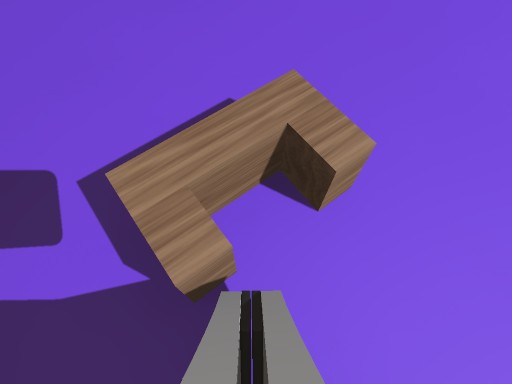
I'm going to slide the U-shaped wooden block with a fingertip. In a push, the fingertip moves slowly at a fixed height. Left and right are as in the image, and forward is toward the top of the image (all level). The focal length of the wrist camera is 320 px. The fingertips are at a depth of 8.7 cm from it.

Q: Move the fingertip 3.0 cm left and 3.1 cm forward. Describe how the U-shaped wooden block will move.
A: It slides, and turns clockwise by about 35° (seen from above).
